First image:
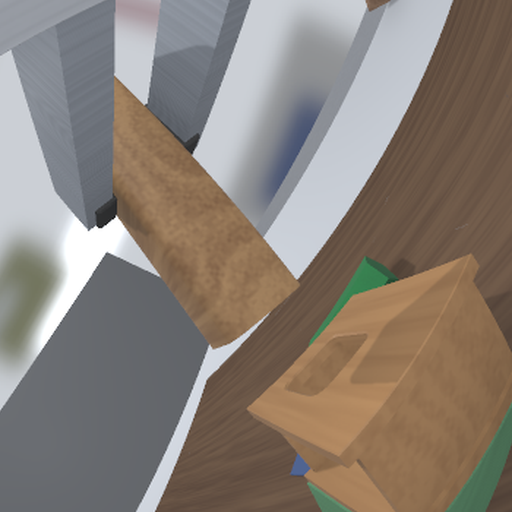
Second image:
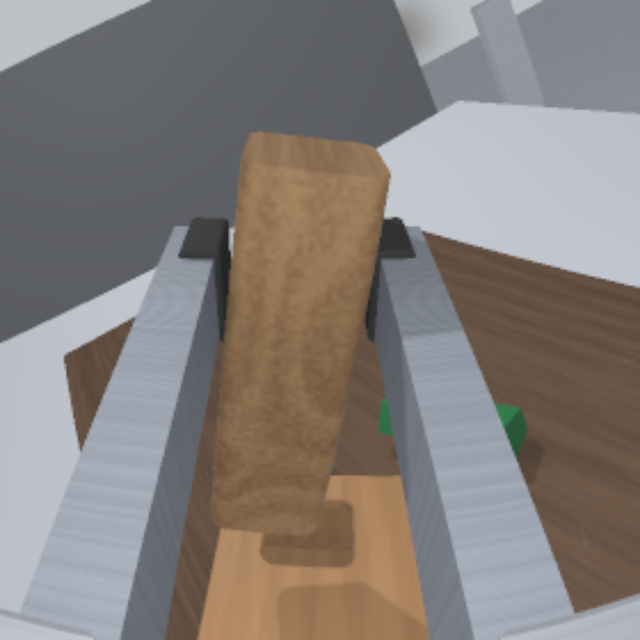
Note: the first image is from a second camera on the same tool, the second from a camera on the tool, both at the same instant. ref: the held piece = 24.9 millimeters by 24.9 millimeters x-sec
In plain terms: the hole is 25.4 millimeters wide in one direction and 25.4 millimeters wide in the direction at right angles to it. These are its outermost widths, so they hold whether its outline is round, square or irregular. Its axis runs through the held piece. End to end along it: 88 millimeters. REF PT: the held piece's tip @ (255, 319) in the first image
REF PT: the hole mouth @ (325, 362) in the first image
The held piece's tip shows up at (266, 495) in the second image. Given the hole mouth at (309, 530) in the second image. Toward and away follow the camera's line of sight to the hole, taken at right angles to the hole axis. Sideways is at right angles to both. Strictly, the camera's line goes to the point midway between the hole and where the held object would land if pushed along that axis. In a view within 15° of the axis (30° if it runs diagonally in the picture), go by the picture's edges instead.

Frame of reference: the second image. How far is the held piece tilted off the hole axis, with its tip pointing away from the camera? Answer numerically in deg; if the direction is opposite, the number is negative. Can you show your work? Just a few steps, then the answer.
Tip at (266, 495)
50 mm back along its center line: (289, 334)
If it were straight, that would be at (267, 343)
The difference has a component of 11.1 px further from the camera
At about 2.97 px/mm, that's 11.1 / 2.97 = 3.7 mm
Its tail end leans asin(3.7 / 50) = 4° that way, so its tip points nearer to the camera
Answer: -4
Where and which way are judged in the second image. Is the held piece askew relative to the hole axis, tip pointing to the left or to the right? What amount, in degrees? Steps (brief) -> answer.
Tip at (266, 495)
50 mm back along its center line: (289, 334)
If it were straight, that would be at (267, 343)
The difference has a component of 21.7 px to the right
At about 5.08 px/mm, that's 21.7 / 5.08 = 4.3 mm
Its tail end leans asin(4.3 / 50) = 5° that way, so its tip points to the left
Answer: left, 5 degrees
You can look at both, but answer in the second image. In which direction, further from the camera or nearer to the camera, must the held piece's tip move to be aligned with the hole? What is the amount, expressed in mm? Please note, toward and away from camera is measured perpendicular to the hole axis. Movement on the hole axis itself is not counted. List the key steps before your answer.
The second image: tip at (266, 495), hole at (309, 530)
The first image: tip at (255, 319), hole at (325, 362)
Let g be the gap along the axis, d the offset away from the second image's camera, and s the offset to the right in the second image
s ≈ -11.8 mm
In the second image it looks 8.1 mm out along the axis: 0.56 g + 0.83 d + 0.05 s = 8.1
In the first image it looks 22.0 mm out along the axis: 0.93 g + 0.35 d + 0.14 s = 22.0
Solving: g = 28.8 mm, d = -9.0 mm
Answer: further, 9.0 mm
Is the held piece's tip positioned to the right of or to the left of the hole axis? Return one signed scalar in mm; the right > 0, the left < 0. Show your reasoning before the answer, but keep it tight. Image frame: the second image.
Tip at (266, 495), hole at (309, 530)
Gap along the axis ≈ 28.9 mm
Pushed straight in, it lands at (266, 552)
Its miss has a component of 42.3 px to the left
Scale that way ≈ 3.59 px/mm
Offset = 42.3 / 3.59 = 11.8 mm
Answer: -11.8
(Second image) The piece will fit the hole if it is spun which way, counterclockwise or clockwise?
clockwise
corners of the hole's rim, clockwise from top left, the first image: (330, 335), (371, 331), (317, 396), (282, 387)
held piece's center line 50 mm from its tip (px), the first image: (151, 186)
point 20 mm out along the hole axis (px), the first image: (289, 317)
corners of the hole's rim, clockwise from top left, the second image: (269, 495), (353, 499), (354, 566), (260, 562)
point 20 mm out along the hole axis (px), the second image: (313, 491)
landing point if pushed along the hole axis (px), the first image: (314, 391)
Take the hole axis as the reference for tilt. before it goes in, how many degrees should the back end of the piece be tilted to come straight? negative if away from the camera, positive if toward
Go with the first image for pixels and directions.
+6°
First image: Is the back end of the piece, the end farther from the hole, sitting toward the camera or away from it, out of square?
Away from it
